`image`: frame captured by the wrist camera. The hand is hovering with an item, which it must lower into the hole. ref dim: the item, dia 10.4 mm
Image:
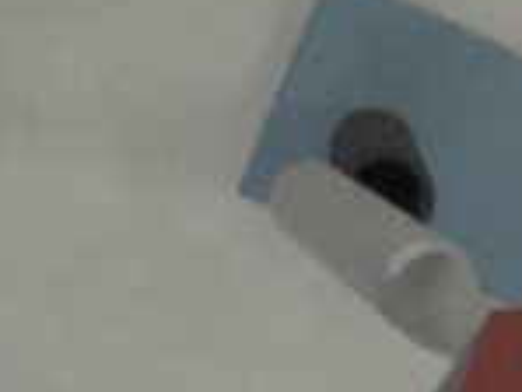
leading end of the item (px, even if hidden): (307, 199)
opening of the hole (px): (385, 198)
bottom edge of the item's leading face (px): (309, 230)
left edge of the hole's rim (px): (345, 199)
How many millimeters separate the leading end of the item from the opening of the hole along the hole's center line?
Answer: Unclear when looking along the axis: roughly 0 to 13 mm. A side view would help.
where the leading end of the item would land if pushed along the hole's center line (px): (306, 188)
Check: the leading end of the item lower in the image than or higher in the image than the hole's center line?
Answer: higher
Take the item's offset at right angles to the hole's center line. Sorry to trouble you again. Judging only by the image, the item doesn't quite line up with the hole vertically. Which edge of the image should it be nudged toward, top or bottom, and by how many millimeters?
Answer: Bottom, 1.8 mm
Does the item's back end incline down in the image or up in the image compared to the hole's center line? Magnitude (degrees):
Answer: 0 degrees
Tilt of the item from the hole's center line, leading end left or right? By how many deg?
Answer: left, 15 degrees
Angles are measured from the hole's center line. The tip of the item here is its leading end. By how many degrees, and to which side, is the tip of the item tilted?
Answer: 15° to the left
